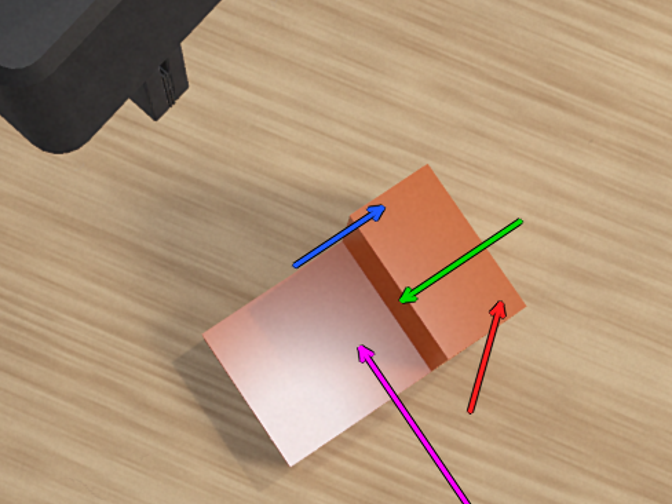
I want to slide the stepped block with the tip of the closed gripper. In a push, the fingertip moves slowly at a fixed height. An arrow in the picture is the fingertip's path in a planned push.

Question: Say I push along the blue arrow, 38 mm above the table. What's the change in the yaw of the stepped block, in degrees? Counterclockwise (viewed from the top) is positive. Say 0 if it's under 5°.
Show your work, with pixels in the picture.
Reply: The push goes from (295, 265) to (381, 208).
In the picture, it goes mostly right.
The center of mass is at (388, 303). Projected to the push's height, it's at (391, 298).
The push's line passes above the center of mass.
Pushing right, above the center of mass, turns it clockwise.
Answer: -27
